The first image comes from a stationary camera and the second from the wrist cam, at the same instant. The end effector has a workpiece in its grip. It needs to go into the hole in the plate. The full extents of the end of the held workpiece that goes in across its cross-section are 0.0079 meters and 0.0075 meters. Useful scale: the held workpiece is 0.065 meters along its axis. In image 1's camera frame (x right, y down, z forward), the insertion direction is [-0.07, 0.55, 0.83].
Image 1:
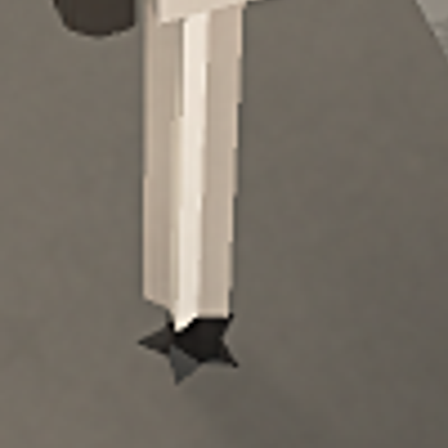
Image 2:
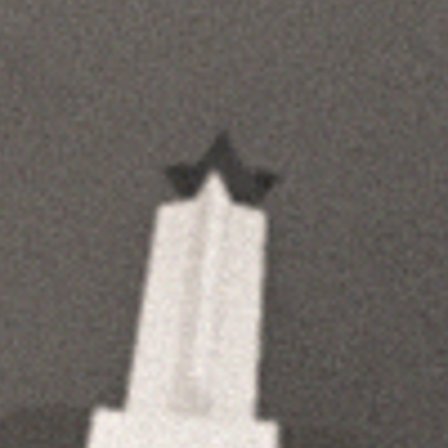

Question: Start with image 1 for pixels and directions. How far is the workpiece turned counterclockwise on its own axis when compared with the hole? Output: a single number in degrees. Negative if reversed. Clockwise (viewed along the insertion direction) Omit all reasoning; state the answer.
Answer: 0.0

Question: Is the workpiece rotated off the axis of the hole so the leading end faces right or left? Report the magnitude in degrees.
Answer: left, 0.4 deg

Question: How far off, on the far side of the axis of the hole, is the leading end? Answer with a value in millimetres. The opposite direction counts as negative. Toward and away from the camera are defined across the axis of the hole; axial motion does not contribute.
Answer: 0

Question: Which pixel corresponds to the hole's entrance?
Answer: (191, 340)

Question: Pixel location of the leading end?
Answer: (189, 298)

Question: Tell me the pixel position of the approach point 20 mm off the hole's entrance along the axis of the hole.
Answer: (194, 210)

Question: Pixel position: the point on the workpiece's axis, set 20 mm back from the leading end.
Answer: (193, 162)

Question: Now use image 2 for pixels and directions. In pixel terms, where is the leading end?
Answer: (211, 225)

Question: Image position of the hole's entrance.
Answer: (219, 193)

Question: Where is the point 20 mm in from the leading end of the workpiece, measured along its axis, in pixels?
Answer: (200, 332)

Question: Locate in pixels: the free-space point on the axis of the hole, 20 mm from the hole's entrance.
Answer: (207, 292)

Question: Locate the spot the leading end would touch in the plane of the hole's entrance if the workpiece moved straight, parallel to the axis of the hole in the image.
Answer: (215, 193)

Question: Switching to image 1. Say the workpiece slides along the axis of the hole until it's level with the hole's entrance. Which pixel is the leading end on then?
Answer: (188, 342)
